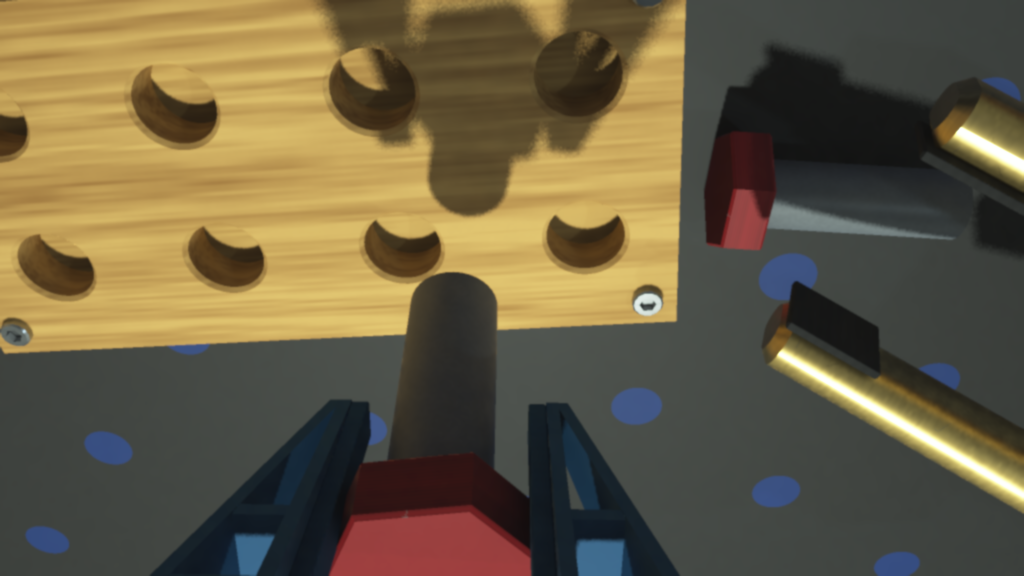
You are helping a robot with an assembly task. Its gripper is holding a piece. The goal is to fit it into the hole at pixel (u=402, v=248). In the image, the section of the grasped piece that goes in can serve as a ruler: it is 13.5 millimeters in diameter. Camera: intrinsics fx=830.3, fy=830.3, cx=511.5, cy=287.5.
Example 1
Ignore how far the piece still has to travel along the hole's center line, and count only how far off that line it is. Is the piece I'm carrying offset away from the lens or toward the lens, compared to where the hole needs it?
It's offset toward the lens.
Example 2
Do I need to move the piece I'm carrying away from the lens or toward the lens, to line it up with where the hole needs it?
I need to move it away from the lens.
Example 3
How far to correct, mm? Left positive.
10 mm
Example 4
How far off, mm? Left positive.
-10 mm
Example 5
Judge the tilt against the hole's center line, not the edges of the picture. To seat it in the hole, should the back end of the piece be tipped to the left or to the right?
left
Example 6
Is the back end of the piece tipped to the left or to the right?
right
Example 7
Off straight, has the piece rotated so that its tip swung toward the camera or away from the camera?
Toward the camera
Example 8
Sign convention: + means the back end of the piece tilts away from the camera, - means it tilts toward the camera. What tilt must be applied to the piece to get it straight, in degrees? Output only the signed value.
-2.6
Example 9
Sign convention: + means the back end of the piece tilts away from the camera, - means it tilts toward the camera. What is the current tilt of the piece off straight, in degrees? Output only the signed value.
+2.6
